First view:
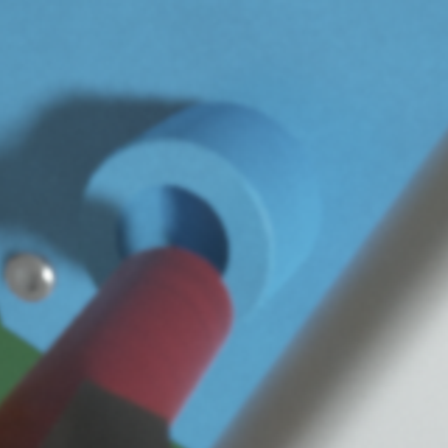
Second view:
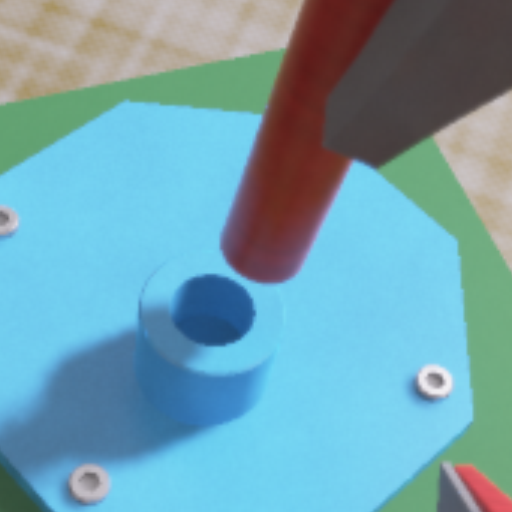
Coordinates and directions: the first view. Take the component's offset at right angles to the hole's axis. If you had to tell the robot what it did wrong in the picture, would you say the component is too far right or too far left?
I'd say it's too far right.

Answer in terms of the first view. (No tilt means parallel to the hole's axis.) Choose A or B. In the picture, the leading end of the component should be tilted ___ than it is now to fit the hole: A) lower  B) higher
A

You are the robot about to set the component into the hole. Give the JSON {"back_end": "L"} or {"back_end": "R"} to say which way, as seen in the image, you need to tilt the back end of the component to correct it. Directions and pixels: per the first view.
{"back_end": "L"}

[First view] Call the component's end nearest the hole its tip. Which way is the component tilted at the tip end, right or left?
Left

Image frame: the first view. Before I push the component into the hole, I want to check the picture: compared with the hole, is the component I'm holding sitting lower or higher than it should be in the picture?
lower

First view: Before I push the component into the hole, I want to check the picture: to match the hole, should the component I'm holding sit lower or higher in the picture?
higher

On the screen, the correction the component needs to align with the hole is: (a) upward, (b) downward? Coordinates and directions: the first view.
(a) upward
